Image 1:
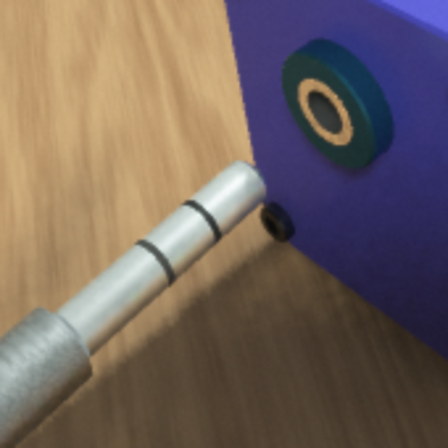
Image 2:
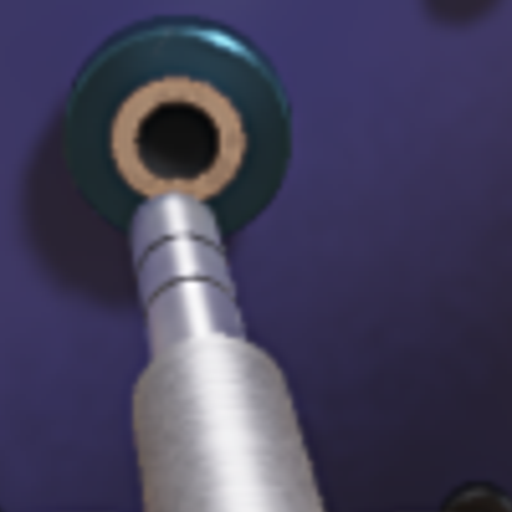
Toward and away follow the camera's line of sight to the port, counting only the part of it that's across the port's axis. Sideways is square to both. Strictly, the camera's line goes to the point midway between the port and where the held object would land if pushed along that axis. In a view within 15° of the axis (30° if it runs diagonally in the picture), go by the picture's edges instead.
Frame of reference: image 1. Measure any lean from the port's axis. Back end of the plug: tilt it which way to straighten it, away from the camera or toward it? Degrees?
Away from the camera, 3.7°
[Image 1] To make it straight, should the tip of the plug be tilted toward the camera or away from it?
The tip should be tilted 3.7° toward the camera.
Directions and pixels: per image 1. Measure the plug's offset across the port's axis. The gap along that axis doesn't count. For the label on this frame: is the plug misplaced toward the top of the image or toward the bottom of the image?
Bottom
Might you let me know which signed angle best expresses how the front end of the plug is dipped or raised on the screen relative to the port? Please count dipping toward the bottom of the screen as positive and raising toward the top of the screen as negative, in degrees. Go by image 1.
-4.4°
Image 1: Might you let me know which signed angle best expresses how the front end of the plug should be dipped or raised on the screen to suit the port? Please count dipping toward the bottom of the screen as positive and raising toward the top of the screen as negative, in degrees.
+4.4°
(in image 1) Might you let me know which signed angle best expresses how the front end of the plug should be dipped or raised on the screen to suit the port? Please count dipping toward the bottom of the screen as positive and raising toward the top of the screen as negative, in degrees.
+4.4°
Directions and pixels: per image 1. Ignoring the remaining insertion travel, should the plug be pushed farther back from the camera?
No.
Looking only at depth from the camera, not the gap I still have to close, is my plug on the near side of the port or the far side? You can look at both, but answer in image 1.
It's on the far side.
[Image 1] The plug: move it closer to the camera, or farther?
Closer
